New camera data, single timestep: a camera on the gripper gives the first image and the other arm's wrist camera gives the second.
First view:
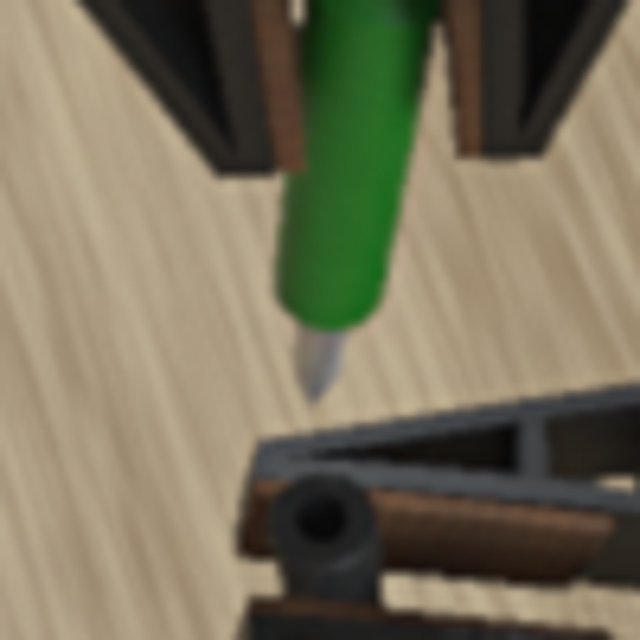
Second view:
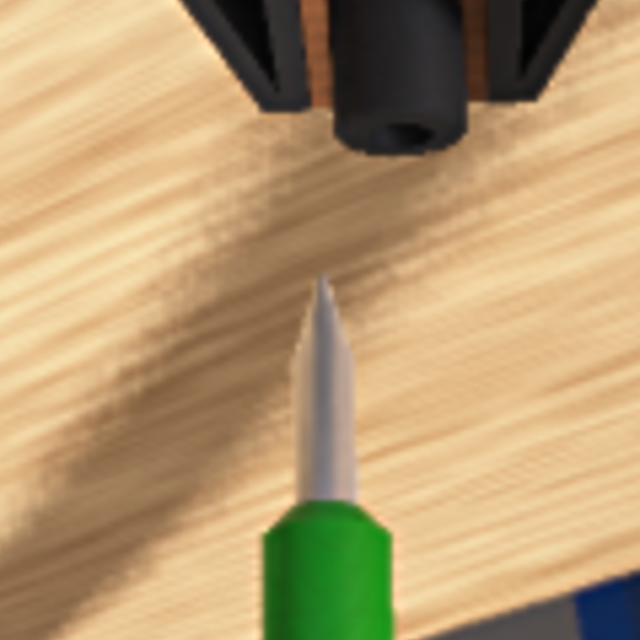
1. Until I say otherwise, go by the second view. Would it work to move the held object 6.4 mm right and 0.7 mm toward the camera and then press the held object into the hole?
No. Tilt the held object's rear end 8 deg away from the camera, pivoting on its leading end. Then make that move, and guide it straight in.
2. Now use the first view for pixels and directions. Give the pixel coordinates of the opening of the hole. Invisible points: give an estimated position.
(321, 519)
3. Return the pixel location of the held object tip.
(310, 402)
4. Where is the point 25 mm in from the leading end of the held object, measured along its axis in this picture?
(333, 252)
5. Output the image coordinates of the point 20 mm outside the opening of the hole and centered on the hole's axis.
(306, 416)
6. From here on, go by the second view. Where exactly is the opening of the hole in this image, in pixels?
(401, 135)
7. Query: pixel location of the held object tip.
(322, 277)
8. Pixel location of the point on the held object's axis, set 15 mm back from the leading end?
(325, 466)
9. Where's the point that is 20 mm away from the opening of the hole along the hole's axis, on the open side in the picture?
(412, 391)
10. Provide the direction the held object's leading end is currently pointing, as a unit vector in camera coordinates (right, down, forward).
[0.00, -0.97, 0.24]
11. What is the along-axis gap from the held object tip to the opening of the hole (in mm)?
10.8
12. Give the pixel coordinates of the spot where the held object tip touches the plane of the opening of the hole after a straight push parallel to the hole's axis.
(317, 141)
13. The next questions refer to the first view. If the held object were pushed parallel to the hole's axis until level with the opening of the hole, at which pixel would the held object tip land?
(318, 458)
